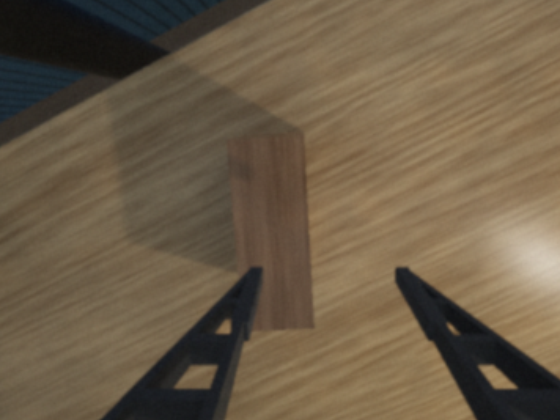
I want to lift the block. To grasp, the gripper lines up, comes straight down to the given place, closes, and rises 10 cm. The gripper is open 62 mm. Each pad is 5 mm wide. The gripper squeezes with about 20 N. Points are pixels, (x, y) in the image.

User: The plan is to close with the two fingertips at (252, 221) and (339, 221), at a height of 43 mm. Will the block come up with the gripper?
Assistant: No
